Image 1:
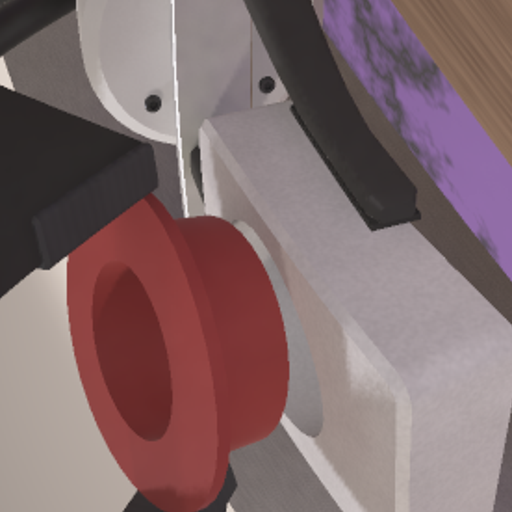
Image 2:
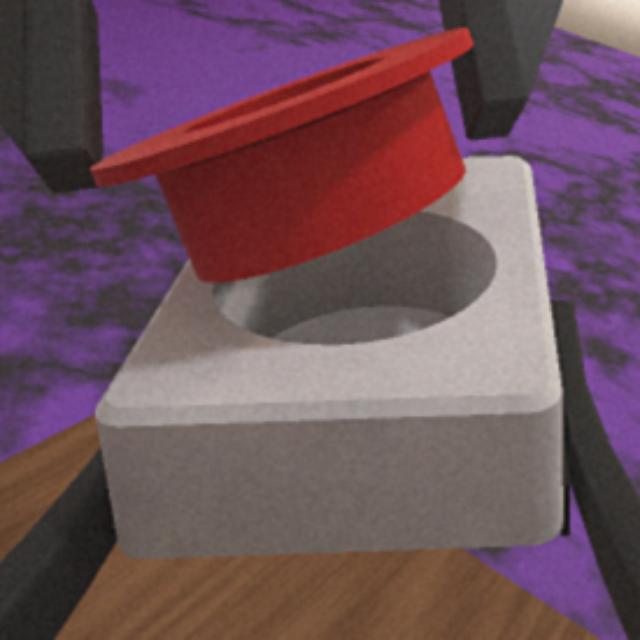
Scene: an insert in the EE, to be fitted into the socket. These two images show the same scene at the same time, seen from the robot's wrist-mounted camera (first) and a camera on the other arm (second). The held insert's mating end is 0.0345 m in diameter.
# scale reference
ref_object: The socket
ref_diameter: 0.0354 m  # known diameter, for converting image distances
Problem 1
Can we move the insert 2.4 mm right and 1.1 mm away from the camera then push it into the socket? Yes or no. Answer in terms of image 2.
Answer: No. Tilt the insert's rear end 16° right and 13° towards the camera, pivoting on its leading end. Then make that move, and push it straight in.
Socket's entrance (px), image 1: (269, 330)
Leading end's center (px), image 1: (220, 330)
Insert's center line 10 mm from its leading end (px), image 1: (165, 343)
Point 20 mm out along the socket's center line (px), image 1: (152, 374)
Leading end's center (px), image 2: (334, 217)
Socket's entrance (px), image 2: (357, 266)
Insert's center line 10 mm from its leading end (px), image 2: (304, 141)
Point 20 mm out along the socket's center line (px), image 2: (345, 117)
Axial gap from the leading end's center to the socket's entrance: 7.6 mm
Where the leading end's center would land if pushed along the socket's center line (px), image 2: (338, 273)
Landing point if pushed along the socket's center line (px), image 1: (264, 314)
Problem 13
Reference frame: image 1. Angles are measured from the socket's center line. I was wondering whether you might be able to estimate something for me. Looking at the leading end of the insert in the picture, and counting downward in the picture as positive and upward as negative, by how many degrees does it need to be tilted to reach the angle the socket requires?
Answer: -5°
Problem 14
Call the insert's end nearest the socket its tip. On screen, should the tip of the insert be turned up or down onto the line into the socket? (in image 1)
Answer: up
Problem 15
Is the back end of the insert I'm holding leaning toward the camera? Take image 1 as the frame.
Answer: Yes.
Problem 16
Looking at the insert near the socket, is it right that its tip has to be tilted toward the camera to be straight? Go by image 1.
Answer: Yes
